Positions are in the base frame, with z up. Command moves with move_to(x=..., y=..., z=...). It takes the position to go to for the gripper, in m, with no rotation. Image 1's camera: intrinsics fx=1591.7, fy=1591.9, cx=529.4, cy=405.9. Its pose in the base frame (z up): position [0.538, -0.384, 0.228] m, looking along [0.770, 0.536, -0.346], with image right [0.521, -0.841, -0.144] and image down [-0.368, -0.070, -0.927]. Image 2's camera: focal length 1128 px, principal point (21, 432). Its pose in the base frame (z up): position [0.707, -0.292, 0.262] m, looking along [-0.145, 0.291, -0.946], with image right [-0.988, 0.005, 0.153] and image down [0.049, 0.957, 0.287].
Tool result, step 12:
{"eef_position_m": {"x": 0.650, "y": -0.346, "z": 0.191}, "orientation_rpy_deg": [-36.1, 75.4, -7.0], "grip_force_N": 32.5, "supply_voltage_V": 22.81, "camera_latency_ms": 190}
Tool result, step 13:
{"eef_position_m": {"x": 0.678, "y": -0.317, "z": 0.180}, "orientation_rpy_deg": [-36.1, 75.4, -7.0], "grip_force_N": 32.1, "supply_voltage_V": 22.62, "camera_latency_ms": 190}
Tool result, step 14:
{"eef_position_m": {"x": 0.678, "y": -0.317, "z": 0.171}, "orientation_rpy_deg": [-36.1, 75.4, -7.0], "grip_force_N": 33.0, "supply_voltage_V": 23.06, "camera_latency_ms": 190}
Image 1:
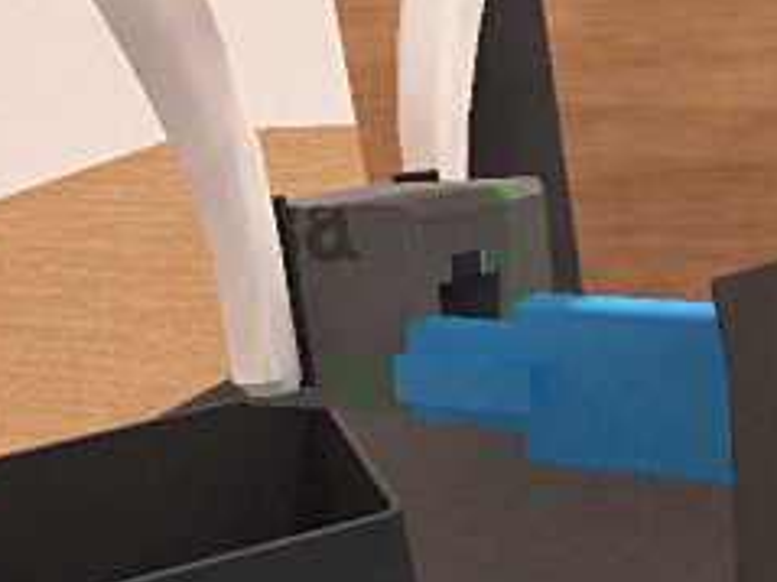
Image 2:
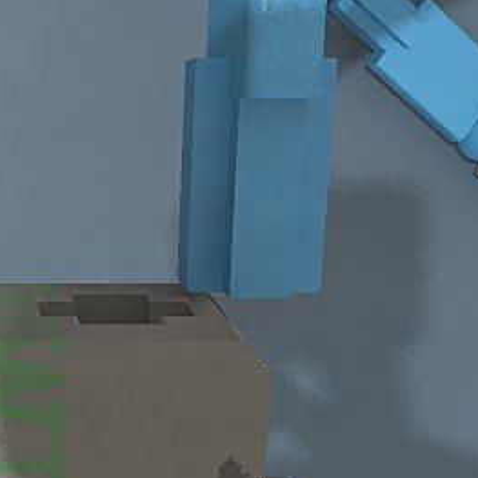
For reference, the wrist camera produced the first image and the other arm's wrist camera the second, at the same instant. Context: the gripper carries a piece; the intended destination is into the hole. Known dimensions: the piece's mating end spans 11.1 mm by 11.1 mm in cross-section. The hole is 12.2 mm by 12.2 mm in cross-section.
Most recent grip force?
33.0 N
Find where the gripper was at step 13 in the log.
{"x": 0.678, "y": -0.317, "z": 0.180}
